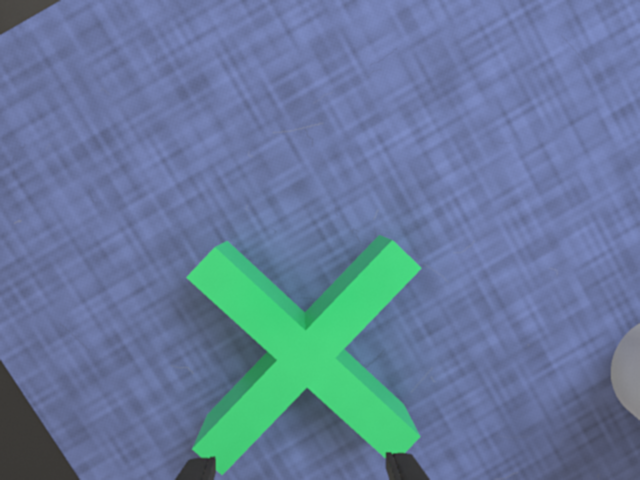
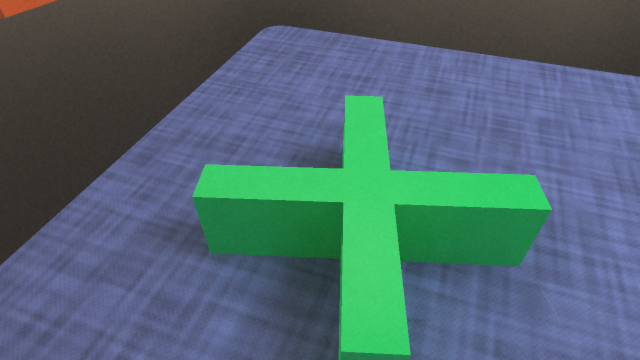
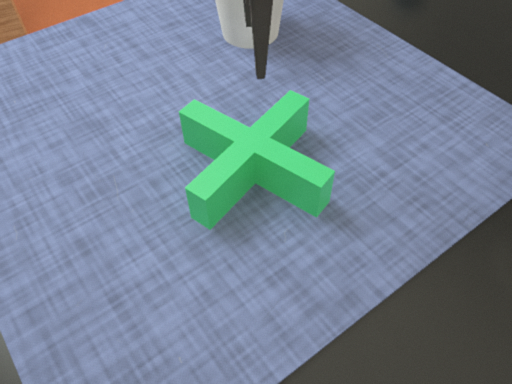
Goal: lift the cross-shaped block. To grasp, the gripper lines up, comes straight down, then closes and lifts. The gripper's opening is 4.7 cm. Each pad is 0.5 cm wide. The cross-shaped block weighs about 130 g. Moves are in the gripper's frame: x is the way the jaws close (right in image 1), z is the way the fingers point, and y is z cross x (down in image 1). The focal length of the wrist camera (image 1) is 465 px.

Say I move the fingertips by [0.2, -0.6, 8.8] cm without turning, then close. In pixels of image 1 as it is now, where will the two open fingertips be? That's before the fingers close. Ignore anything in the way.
[254, 345] and [355, 343]

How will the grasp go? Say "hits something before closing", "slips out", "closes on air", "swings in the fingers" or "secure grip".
secure grip
